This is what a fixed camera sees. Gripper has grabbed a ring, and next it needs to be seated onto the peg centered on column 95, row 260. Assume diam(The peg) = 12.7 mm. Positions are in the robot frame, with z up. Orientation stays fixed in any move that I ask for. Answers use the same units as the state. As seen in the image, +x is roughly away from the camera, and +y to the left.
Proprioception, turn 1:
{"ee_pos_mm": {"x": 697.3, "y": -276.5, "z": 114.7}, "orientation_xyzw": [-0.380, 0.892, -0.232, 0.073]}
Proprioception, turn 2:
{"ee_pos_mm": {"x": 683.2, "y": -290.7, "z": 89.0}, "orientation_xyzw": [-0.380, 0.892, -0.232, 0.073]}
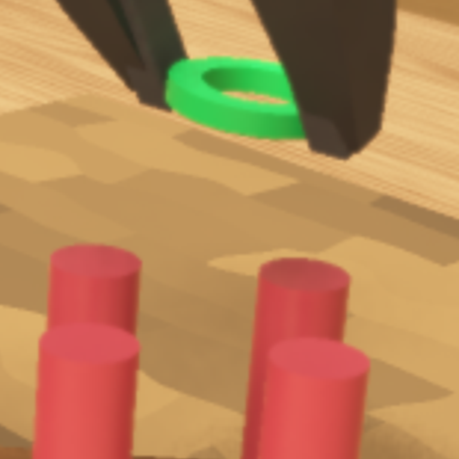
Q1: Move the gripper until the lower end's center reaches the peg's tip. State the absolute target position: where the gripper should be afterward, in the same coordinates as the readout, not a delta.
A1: {"x": 659.8, "y": -268.9, "z": 73.3}
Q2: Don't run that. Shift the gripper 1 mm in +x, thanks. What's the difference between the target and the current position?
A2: {"x": 1.0, "y": 0.0, "z": 0.0}
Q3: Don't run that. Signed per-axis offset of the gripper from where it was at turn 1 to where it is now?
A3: {"x": -14.1, "y": -14.2, "z": -25.7}
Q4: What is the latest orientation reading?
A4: [-0.380, 0.892, -0.232, 0.073]
